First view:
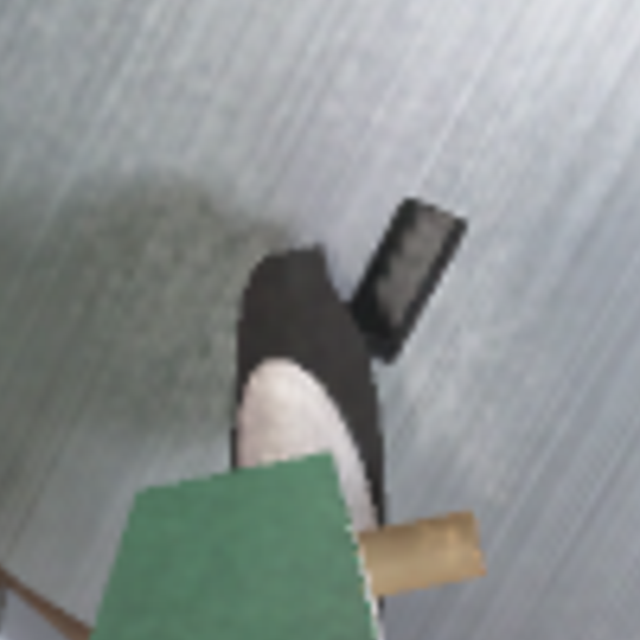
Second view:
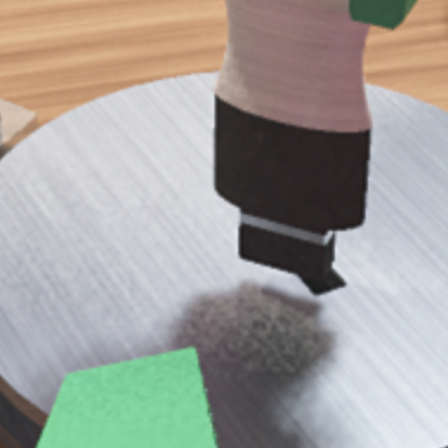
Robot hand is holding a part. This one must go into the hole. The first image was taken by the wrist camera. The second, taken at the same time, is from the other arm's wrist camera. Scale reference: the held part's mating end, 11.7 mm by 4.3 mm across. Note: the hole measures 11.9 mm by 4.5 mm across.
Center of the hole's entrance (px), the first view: [398, 281]
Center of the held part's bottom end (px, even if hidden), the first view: [310, 321]
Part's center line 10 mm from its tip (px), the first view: [310, 393]
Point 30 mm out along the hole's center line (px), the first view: [413, 513]
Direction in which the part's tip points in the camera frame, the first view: [0.00, -0.32, 0.95]
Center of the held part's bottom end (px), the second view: [286, 261]
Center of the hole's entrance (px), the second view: [307, 263]
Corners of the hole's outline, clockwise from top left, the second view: [270, 242], [299, 232], [345, 284], [316, 295]
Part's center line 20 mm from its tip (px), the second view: [291, 133]
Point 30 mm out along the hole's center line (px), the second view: [318, 74]
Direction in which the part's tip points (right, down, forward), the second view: [-0.01, 0.82, 0.57]
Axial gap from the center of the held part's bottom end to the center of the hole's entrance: 5 mm
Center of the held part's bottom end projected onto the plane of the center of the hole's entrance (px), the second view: [284, 289]
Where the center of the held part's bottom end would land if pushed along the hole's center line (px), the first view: [310, 289]

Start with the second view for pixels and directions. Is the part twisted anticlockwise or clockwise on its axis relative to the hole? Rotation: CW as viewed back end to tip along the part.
Anticlockwise

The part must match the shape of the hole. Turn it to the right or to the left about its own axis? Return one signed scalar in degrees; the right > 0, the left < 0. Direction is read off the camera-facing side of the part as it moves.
-38

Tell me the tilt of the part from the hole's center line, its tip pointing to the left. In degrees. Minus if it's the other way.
0

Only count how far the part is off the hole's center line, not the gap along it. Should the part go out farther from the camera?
Yes

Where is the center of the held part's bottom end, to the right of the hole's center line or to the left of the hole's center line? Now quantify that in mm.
3 mm left

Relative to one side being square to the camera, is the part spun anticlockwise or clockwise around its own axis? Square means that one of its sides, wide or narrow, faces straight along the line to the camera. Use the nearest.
Clockwise

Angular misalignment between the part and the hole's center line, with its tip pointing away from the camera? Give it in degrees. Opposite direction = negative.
0
